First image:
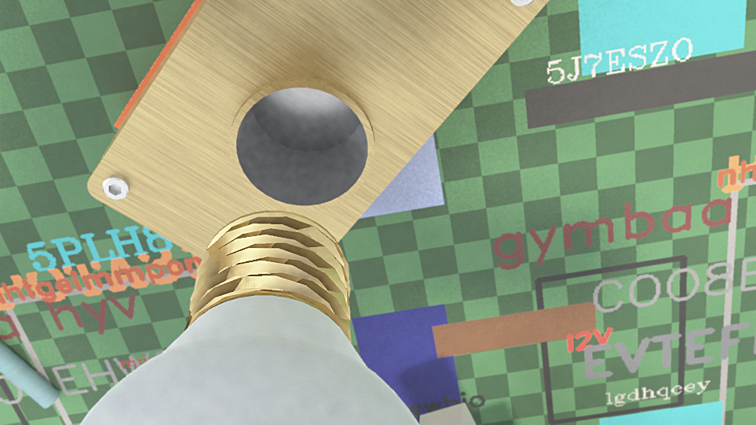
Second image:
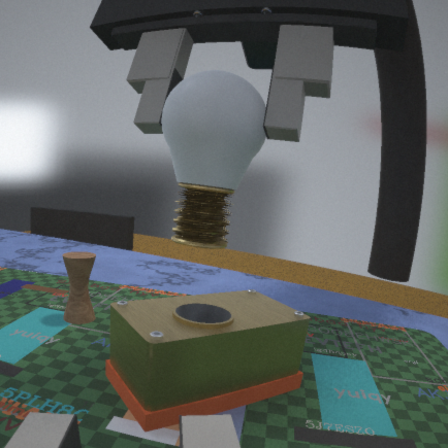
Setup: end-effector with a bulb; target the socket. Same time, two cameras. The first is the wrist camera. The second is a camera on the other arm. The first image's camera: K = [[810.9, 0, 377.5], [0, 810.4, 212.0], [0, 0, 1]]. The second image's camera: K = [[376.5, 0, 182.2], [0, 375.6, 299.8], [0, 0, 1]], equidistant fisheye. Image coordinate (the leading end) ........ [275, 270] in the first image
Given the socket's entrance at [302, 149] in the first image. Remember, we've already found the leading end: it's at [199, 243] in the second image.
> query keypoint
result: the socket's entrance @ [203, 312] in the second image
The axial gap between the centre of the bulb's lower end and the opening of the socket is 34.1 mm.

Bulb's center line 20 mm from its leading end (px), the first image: [268, 342]
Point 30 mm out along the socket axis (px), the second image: [209, 251]
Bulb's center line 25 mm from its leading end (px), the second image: [206, 187]
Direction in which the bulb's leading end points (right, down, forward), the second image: [-0.12, 0.95, 0.30]
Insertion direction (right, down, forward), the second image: [-0.08, 0.95, 0.31]
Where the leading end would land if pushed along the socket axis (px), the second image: [192, 315]
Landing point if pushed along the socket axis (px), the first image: [288, 177]

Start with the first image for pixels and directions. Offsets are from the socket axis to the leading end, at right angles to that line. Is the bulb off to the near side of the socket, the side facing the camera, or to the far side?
far

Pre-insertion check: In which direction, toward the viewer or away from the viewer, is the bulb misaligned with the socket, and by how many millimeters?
Away from the viewer, 7.1 mm

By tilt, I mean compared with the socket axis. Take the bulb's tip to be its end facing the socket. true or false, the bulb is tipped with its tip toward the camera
false

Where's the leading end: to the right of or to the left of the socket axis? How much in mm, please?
2.0 mm left

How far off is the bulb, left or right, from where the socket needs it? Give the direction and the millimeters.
2.0 mm left
